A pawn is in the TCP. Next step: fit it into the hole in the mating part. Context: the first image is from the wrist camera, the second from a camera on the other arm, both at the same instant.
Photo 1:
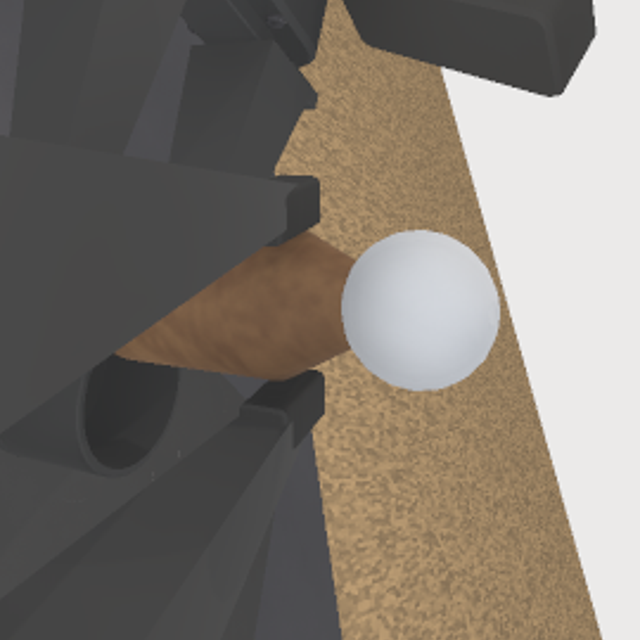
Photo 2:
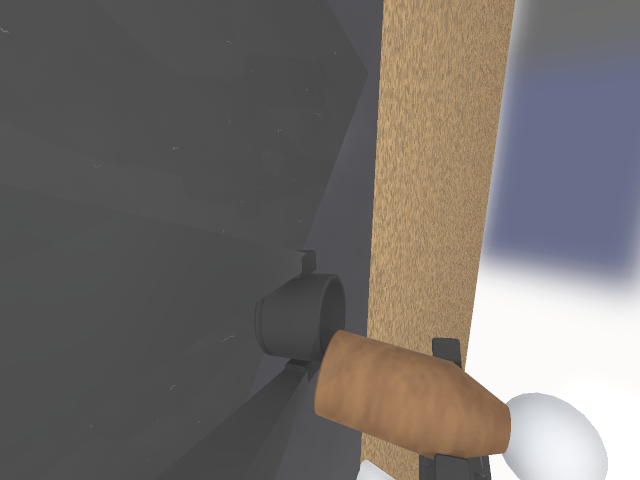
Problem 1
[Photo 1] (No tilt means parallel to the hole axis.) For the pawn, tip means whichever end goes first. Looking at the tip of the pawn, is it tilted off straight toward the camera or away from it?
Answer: Away

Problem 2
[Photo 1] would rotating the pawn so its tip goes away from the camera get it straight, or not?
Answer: no

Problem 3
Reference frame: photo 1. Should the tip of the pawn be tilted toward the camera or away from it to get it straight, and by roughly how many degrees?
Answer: Toward the camera, 11°

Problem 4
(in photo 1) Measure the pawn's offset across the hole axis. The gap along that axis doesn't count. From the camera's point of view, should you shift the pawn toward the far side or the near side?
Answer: The far side

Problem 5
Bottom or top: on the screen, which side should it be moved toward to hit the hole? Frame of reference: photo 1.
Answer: bottom

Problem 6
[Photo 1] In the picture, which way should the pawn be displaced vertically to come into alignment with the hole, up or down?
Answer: Down

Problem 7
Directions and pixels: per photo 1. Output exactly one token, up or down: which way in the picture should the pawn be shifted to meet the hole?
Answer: down
